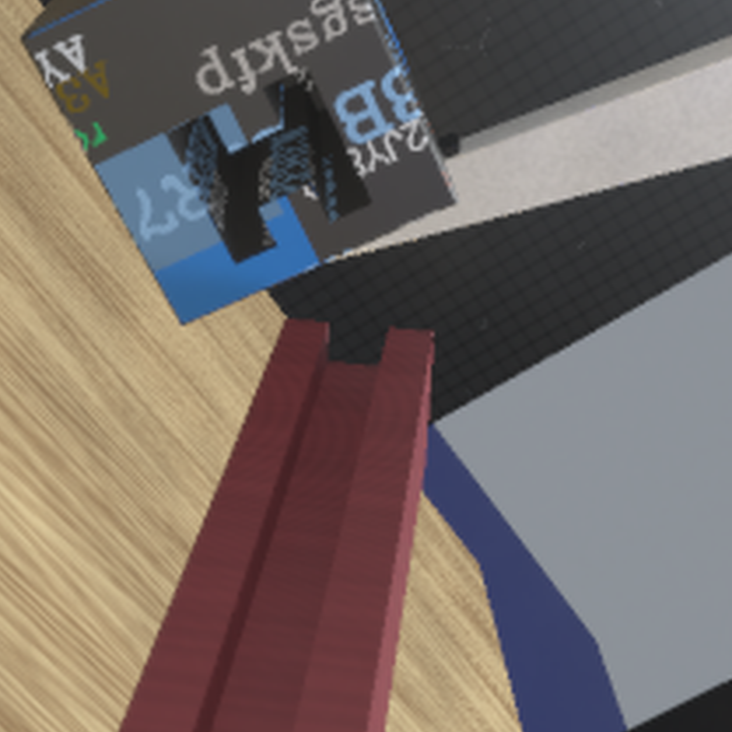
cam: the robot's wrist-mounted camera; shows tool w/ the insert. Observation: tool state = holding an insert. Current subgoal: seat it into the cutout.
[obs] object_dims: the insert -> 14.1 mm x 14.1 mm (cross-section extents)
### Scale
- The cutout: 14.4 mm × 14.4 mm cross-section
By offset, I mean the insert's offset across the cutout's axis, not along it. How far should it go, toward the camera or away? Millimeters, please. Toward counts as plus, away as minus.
+21.9 mm

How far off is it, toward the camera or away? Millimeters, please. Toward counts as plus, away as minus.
-21.9 mm

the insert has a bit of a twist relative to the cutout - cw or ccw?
cw

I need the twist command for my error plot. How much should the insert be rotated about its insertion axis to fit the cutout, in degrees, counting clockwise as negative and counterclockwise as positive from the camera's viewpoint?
26°

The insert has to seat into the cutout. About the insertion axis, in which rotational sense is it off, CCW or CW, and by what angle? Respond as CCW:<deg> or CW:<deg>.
CW:26

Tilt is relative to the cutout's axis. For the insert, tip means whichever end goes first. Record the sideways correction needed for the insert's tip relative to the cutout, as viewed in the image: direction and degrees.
Left, 10°

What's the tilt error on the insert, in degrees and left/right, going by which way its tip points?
10° right

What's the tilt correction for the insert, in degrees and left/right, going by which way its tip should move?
10° left

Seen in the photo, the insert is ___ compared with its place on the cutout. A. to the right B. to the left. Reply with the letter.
A
